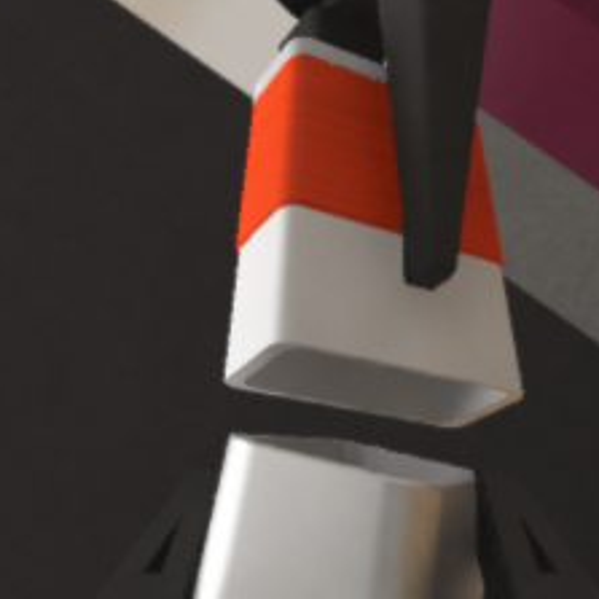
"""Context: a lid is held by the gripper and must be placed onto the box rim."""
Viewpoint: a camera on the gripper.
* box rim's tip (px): [377, 389]
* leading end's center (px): [376, 457]
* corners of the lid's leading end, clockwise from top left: [213, 432], [342, 439], [494, 475], [434, 488]
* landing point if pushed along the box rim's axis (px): [374, 377]
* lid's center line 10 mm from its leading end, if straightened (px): [379, 548]
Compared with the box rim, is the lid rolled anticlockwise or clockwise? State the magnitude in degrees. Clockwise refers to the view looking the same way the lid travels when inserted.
clockwise, 44°
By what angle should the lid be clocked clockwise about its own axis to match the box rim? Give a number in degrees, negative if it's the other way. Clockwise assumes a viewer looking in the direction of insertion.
-44
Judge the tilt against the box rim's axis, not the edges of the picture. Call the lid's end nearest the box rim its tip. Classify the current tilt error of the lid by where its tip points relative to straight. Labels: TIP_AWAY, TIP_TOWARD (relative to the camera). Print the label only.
TIP_TOWARD
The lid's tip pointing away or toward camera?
toward
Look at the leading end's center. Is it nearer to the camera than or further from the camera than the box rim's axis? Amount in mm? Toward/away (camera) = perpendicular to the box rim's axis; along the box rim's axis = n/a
nearer, 5.3 mm
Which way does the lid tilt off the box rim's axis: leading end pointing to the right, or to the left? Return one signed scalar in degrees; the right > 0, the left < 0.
+11
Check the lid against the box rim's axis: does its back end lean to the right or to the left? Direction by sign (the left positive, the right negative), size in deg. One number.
+11
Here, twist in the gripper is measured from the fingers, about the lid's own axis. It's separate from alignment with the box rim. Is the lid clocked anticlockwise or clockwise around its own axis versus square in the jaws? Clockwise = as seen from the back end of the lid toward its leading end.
anticlockwise
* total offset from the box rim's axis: 5.4 mm
